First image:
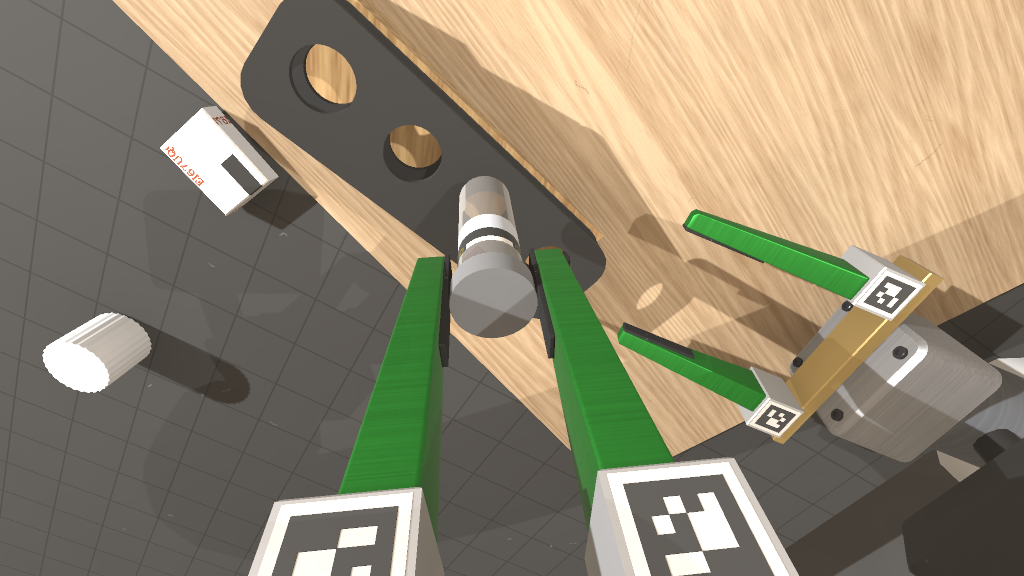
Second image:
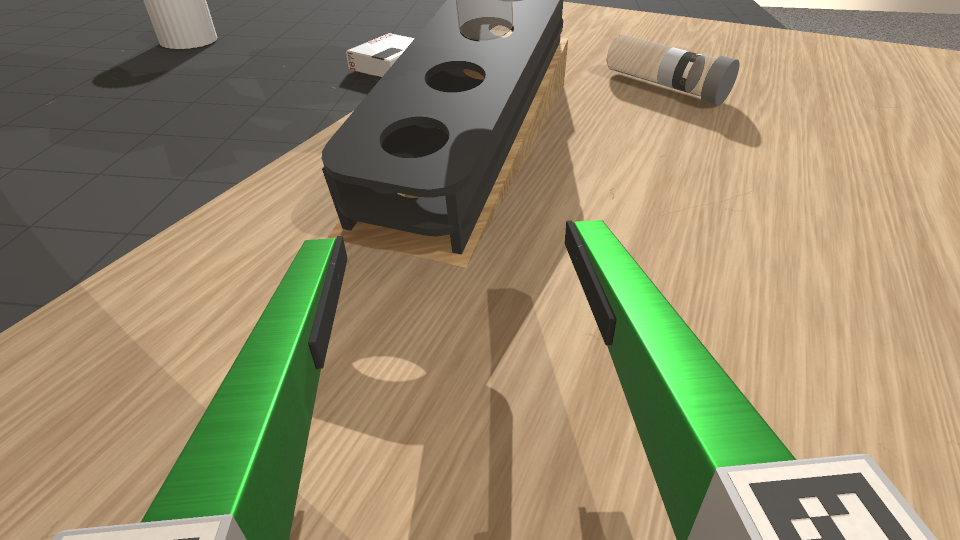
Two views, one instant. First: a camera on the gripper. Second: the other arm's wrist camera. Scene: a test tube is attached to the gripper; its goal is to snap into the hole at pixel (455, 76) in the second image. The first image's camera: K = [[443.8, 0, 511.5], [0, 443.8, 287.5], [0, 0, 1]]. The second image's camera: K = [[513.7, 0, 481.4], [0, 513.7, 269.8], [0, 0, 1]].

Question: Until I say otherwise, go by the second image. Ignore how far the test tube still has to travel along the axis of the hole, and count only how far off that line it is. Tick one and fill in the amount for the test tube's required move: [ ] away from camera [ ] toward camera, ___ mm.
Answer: Toward camera, 5 mm
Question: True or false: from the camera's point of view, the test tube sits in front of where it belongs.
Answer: False
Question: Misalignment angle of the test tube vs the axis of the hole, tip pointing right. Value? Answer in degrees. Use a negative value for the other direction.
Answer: 2
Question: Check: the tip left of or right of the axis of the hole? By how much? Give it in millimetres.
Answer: right, 11 mm
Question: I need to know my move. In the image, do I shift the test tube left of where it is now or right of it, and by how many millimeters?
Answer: Left of it, 11 mm
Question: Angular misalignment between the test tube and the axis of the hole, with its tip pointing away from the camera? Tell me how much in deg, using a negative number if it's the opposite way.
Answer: 1
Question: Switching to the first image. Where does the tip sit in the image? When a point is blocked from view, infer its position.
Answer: (484, 198)
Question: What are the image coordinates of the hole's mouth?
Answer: (486, 216)
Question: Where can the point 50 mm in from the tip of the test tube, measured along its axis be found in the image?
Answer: (492, 284)
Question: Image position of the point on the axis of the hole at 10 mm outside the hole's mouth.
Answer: (487, 228)
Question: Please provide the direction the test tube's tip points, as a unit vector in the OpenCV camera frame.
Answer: [-0.09, -0.58, 0.81]
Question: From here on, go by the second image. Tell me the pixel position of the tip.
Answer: (486, 28)
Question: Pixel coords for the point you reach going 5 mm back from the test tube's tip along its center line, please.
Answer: (484, 11)
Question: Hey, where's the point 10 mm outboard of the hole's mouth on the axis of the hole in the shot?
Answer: (452, 45)
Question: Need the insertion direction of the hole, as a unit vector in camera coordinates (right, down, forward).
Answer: [0.04, 0.65, 0.76]
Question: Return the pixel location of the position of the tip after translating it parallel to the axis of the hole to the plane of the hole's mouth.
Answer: (487, 65)
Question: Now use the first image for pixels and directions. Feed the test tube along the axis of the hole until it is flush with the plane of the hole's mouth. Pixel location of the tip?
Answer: (483, 185)
